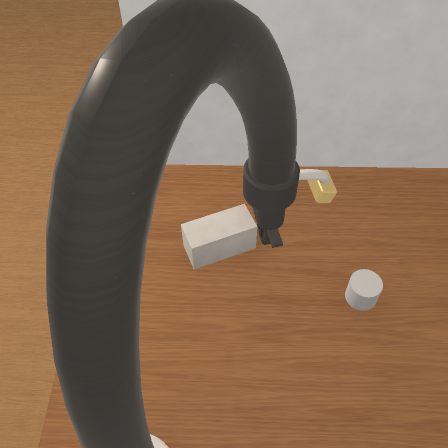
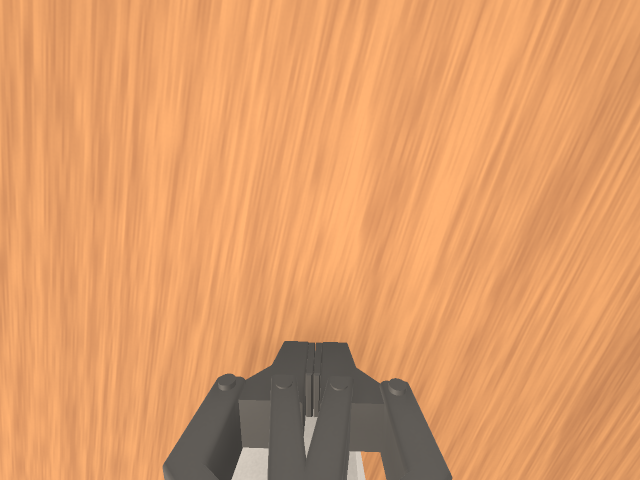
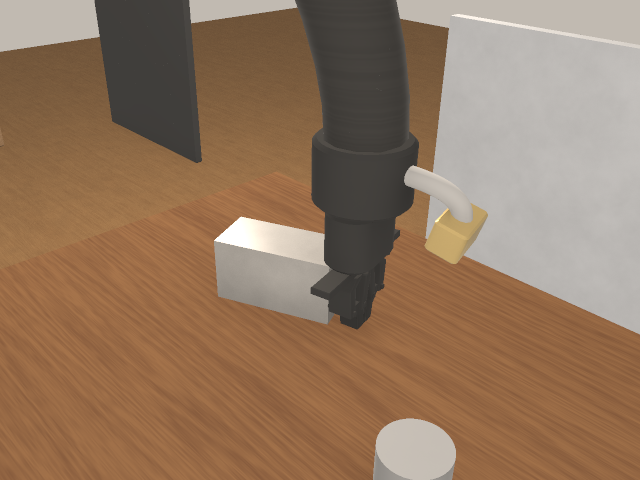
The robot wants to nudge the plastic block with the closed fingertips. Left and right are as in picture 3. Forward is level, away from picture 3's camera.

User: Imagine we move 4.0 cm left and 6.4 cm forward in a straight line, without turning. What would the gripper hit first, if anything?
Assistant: The plastic block
